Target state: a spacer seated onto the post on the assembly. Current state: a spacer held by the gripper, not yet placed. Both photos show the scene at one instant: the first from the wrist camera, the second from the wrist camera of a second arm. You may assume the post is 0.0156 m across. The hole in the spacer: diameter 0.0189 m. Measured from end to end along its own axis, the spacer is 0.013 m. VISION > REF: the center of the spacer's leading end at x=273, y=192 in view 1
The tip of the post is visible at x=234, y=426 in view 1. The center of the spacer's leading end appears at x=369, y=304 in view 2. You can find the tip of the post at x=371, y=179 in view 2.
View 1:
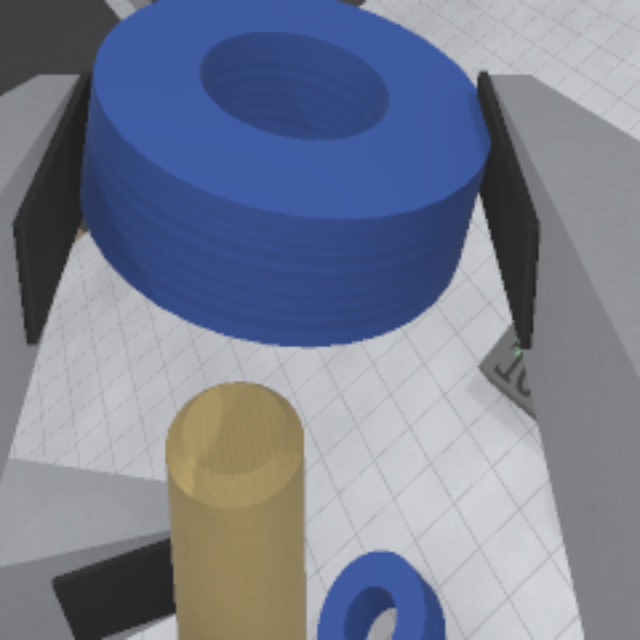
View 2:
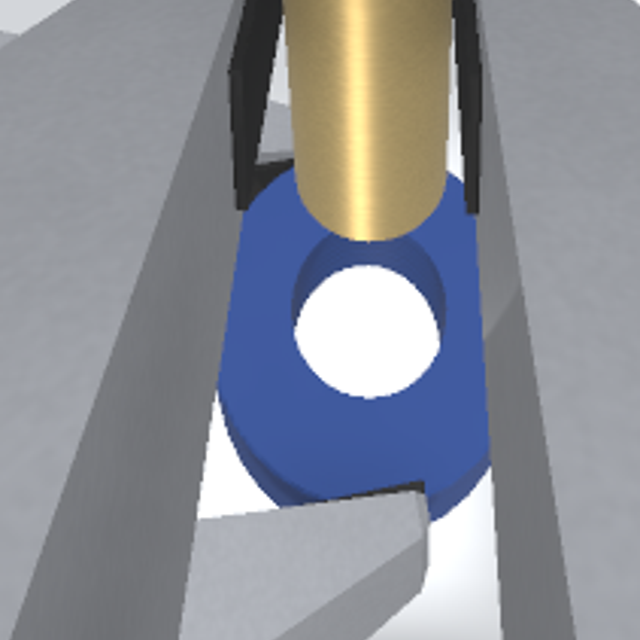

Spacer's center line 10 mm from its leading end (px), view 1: x=289, y=108
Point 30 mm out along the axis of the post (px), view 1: x=225, y=199
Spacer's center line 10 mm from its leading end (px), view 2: x=367, y=336
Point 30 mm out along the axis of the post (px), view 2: x=374, y=344
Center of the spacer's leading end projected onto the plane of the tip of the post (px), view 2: x=365, y=137
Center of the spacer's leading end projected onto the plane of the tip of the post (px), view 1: x=278, y=425

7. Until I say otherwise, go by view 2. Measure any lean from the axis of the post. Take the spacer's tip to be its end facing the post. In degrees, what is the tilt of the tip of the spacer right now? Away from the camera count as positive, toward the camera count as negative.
-10°

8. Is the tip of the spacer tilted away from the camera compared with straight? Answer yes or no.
no

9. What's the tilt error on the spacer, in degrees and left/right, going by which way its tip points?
2° right

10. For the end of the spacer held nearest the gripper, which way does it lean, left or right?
left

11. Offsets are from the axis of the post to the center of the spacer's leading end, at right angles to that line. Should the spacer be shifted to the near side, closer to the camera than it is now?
Yes
